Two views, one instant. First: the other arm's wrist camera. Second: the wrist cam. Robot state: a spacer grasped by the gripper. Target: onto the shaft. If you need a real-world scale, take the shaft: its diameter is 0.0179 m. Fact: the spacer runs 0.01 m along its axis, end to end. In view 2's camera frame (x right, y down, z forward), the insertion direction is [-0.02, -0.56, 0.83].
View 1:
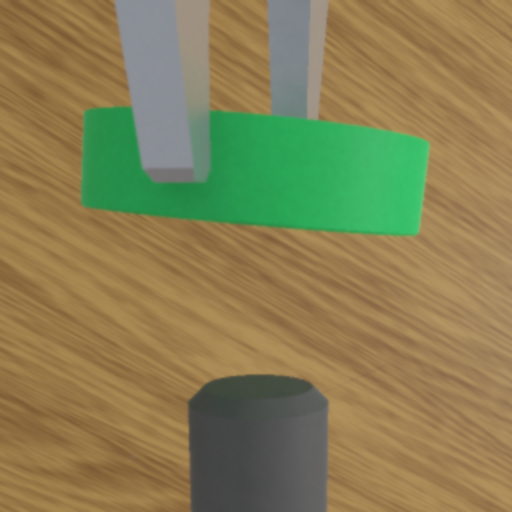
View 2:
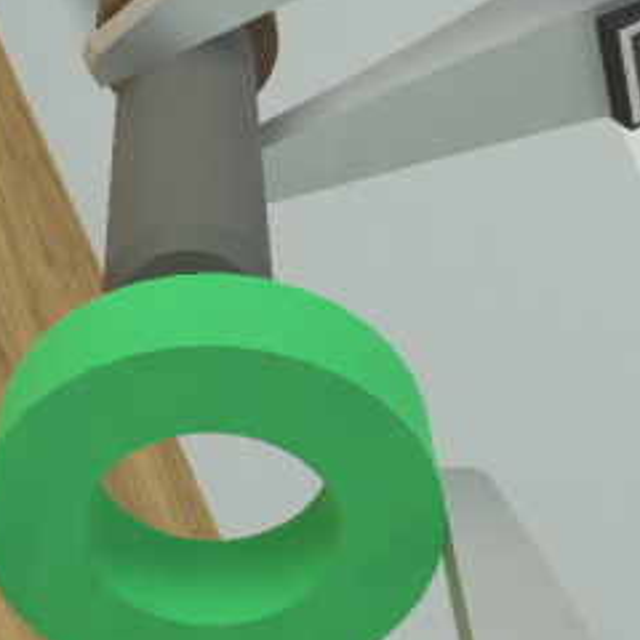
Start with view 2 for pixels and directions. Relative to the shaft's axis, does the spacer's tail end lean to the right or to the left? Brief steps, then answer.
Leading end at (212, 451)
10 mm back along its center line: (210, 532)
If it were straight, that would be at (214, 539)
The difference has a component of 3.5 px to the left
At about 11.85 px/mm, that's 3.5 / 11.85 = 0.3 mm
Its tail end leans asin(0.3 / 10) = 2° that way, so its leading end points to the right
Answer: Left
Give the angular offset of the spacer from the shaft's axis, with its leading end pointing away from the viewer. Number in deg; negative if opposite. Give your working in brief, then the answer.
If it were straight, the spacer would be seen about 46° from end-on
It's seen about 41° from end-on
Its tail end leans 46 - 41 = 5° toward the viewer, so its leading end points away from the viewer
Answer: 5
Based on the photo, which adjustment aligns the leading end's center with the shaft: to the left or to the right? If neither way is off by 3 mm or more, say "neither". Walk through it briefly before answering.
Leading end at (212, 451), shaft at (188, 303)
Gap along the axis ≈ 20.6 mm
Pushed straight on, it lands at (208, 303)
Its miss has a component of 20.2 px to the right
Scale that way ≈ 9.72 px/mm
Offset = 20.2 / 9.72 = 2.1 mm
Answer: neither
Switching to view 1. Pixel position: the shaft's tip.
(258, 385)
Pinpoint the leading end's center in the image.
(250, 220)
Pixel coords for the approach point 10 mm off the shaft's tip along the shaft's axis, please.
(257, 307)
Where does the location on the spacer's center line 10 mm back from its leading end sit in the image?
(257, 132)
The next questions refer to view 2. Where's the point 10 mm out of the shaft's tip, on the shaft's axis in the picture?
(188, 370)
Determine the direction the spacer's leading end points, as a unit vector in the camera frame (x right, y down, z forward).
[0.01, -0.49, 0.87]
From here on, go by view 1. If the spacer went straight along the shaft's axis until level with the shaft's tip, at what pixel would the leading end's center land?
(252, 389)
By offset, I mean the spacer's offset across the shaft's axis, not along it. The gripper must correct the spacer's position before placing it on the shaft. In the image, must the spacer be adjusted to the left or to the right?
To the right
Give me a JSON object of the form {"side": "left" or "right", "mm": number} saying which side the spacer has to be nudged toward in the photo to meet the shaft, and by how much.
{"side": "right", "mm": 0.7}
